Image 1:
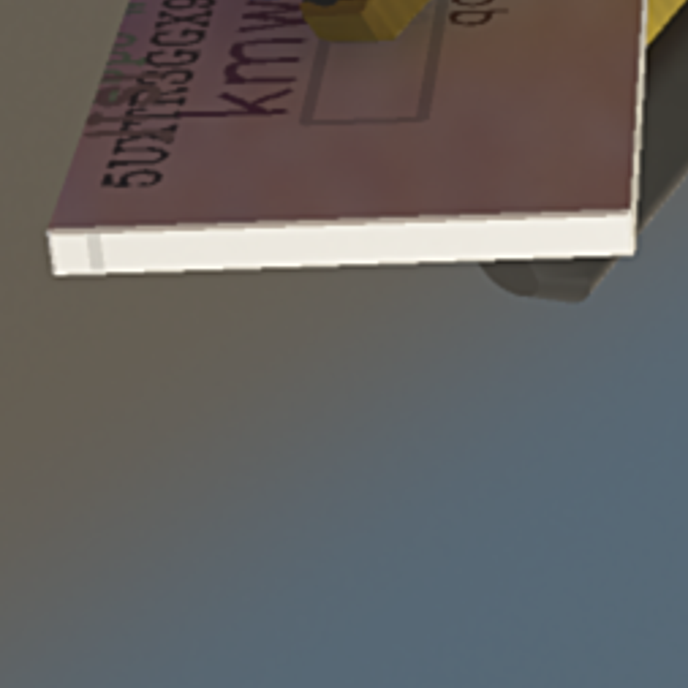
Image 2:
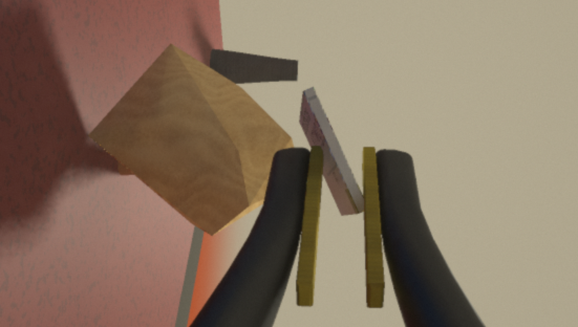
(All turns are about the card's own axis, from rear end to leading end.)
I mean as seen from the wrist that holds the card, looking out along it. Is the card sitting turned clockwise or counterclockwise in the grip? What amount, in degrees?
26 degrees counterclockwise
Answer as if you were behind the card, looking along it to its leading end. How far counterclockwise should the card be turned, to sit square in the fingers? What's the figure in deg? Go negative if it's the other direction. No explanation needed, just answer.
-26
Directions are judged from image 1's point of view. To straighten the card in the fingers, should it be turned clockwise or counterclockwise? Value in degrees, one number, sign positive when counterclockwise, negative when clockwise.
26
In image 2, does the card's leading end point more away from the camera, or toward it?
away
